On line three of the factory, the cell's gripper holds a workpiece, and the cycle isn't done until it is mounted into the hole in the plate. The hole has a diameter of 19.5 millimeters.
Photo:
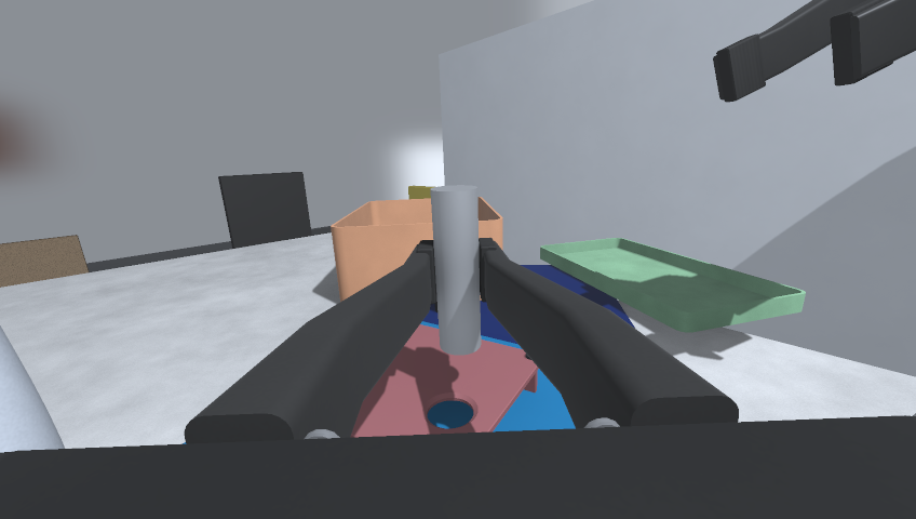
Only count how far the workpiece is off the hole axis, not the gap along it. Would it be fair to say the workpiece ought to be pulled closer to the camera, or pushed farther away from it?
pulled
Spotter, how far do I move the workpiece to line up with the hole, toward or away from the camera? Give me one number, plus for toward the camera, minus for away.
+16 mm
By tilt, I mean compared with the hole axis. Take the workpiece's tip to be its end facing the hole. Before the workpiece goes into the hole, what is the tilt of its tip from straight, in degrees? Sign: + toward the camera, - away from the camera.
-3°
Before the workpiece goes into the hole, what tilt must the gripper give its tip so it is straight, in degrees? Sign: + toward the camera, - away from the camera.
+3°
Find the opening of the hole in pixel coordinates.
(450, 409)
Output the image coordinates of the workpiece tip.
(460, 344)
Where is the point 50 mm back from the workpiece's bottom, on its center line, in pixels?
(455, 233)
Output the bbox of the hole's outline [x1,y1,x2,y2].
[426, 395, 473, 425]
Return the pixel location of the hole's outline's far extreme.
(449, 395)
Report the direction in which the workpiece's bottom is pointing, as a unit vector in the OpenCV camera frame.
[0.04, 0.95, 0.31]
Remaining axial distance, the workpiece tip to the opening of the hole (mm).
21 mm
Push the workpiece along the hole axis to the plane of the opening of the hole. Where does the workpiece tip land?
(462, 385)
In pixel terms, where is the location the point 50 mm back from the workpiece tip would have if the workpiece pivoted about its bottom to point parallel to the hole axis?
(456, 232)
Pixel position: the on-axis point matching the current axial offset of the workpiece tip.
(447, 364)
